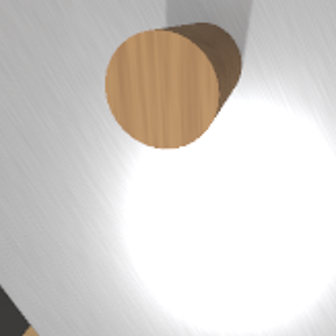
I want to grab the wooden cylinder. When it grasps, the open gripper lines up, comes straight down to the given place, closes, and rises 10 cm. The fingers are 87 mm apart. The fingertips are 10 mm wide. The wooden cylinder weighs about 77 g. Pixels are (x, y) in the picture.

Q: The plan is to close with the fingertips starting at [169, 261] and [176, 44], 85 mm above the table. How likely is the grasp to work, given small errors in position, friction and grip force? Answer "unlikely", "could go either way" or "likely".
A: unlikely
